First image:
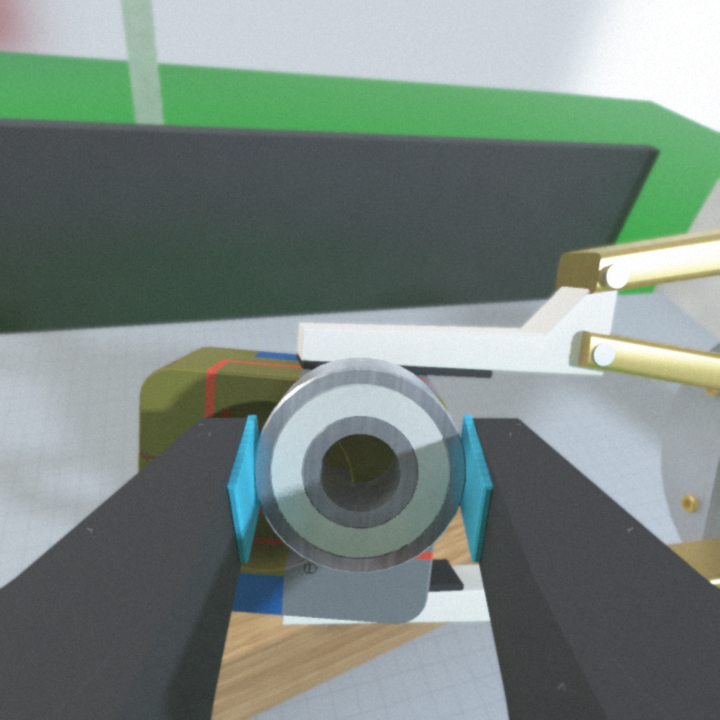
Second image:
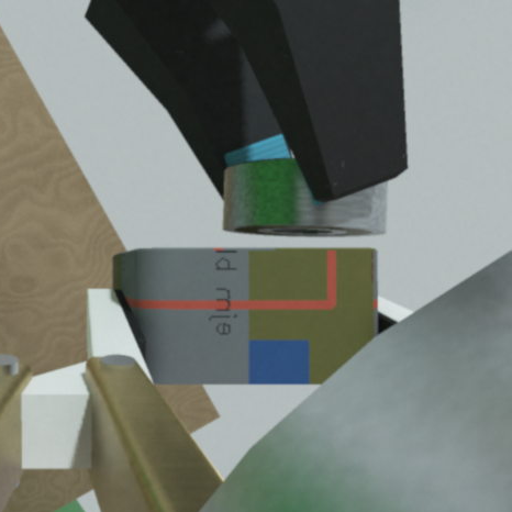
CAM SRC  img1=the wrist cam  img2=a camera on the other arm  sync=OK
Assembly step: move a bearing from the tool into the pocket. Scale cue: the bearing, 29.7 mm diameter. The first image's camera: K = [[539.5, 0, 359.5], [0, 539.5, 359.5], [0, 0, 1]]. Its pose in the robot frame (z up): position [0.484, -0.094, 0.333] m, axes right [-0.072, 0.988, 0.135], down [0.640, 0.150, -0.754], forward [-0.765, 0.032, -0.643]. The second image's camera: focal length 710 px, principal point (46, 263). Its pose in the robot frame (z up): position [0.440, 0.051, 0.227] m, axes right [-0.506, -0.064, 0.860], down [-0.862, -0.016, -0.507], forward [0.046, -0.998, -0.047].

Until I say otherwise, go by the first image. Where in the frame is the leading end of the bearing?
(359, 448)
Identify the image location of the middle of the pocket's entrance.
(263, 488)
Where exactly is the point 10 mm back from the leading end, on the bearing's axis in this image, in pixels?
(360, 468)
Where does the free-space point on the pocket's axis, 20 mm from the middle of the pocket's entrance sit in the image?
(237, 549)
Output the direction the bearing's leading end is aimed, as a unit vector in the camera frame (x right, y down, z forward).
[-0.01, -0.12, 0.99]
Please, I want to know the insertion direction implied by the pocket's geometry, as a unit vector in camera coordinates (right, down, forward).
[-0.01, -0.17, 0.99]
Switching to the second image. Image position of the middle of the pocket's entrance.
(230, 252)
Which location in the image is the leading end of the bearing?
(301, 231)
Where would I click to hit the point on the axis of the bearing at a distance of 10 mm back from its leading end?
(303, 179)
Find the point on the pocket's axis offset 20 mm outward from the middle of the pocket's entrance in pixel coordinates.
(229, 160)
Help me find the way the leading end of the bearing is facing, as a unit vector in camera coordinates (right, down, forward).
[-0.05, 1.00, -0.02]
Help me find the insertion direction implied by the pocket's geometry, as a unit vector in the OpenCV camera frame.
[0.00, 1.00, -0.01]
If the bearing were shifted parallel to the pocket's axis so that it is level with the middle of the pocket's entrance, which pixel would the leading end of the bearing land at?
(301, 250)
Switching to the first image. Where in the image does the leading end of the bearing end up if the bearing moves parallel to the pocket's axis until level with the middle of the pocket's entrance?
(359, 441)
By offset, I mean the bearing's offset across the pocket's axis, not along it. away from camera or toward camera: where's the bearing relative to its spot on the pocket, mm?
toward camera, 11.8 mm
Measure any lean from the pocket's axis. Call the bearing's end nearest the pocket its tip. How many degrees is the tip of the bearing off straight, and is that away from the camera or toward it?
3°, away from the camera
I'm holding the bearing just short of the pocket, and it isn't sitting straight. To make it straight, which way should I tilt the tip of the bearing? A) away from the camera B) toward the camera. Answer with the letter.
B
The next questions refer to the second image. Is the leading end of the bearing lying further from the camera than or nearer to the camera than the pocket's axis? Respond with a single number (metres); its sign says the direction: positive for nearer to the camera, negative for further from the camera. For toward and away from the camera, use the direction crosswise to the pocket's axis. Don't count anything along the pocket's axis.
0.0120
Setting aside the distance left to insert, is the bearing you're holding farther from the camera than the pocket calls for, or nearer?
Nearer
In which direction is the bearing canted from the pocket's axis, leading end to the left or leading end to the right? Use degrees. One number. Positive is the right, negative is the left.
-2
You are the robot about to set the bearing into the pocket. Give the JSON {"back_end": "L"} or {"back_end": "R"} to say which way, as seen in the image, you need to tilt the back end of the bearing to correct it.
{"back_end": "L"}
